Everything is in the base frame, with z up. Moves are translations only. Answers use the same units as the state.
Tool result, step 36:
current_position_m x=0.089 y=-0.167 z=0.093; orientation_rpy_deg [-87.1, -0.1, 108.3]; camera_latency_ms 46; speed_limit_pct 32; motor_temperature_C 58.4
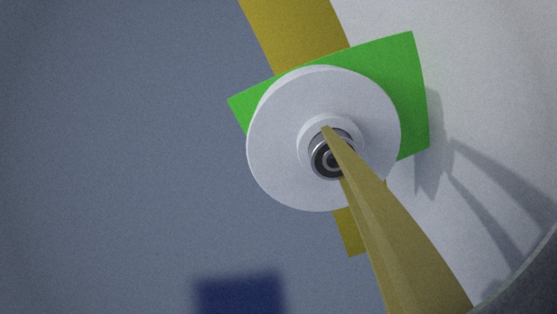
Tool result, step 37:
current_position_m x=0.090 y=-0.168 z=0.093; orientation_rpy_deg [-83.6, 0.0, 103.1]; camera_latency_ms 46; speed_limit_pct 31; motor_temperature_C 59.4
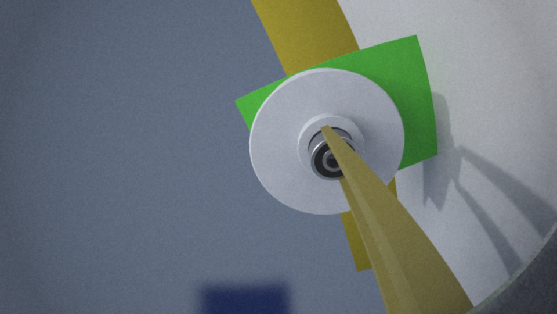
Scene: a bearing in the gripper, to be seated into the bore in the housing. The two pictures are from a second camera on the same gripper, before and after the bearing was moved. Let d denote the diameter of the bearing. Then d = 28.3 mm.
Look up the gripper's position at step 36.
x=0.089 y=-0.167 z=0.093

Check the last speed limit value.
31%

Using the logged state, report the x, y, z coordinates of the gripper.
x=0.090 y=-0.168 z=0.093
